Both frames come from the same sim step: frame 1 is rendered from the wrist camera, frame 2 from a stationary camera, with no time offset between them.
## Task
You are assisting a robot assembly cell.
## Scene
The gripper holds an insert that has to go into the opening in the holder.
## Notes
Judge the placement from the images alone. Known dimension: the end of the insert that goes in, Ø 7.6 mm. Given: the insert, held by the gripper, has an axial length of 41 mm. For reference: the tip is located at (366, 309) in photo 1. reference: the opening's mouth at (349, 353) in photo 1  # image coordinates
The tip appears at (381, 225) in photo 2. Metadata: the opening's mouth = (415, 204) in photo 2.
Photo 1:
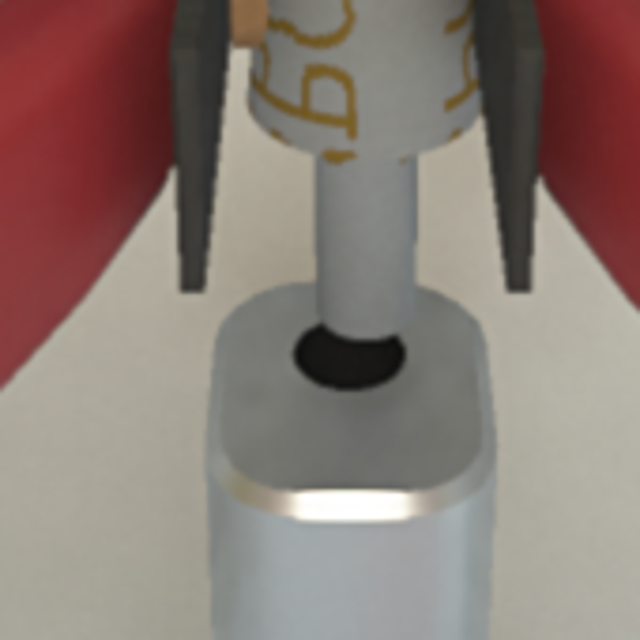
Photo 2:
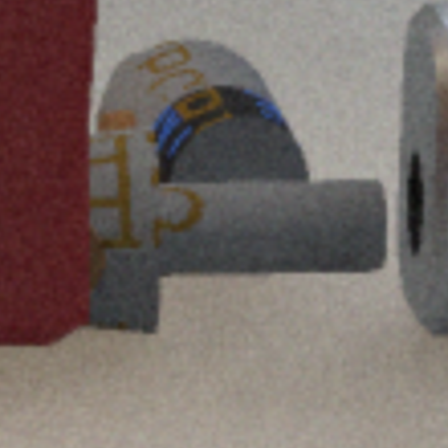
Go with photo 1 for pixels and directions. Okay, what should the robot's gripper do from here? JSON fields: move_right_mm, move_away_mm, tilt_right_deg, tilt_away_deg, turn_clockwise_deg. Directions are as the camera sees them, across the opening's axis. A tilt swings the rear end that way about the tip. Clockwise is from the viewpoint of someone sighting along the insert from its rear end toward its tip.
{"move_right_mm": -1.2, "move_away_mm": -2.1, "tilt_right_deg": 1, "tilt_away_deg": -1, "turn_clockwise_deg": 0}
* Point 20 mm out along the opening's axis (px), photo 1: (350, 126)
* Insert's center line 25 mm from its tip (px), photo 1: (365, 16)
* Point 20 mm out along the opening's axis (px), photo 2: (166, 205)
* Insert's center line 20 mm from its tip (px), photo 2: (134, 230)
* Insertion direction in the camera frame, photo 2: [1.00, 0.00, -0.04]
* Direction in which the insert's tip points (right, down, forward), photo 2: [1.00, -0.02, -0.03]
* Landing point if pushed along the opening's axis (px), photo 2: (411, 225)
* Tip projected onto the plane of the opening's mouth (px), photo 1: (366, 335)
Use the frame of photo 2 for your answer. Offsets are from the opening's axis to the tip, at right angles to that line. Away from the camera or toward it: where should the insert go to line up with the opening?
Toward it
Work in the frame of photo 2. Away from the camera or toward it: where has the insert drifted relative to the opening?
Away from it
